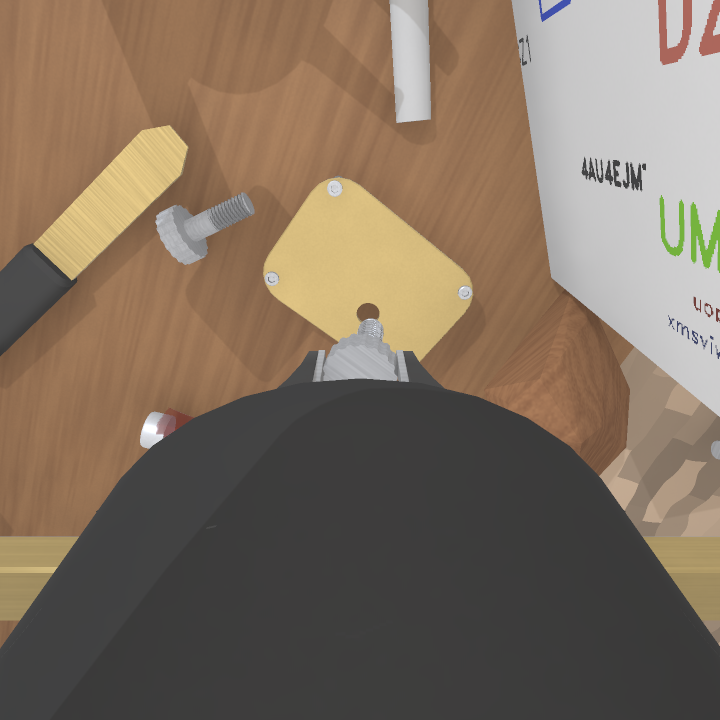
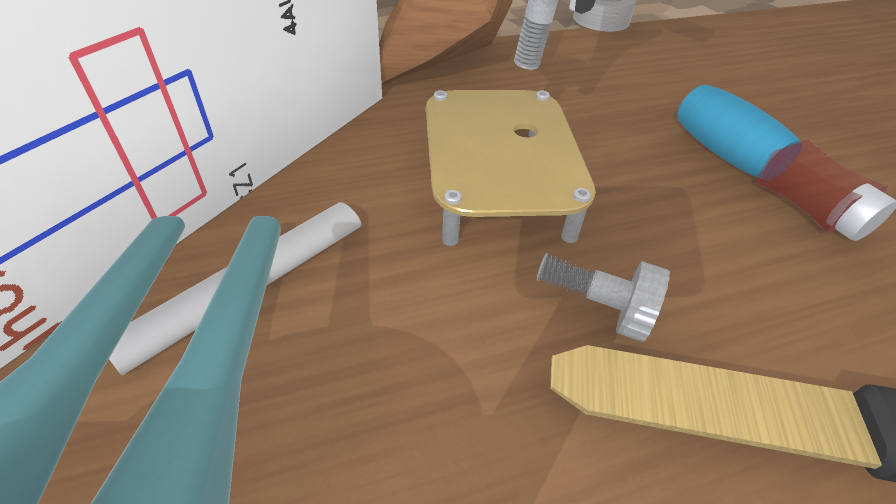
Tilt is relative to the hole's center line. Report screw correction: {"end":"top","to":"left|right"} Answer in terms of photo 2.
{"end":"top","to":"left"}
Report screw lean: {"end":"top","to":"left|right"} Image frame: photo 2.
{"end":"top","to":"right"}
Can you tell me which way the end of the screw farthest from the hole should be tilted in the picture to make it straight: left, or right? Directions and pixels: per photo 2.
Left
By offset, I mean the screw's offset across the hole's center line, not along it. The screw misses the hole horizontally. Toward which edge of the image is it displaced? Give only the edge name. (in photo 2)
left
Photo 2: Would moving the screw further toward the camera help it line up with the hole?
No
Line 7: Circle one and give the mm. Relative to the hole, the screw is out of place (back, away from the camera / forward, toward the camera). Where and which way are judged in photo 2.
Forward, toward the camera, 2.0 mm
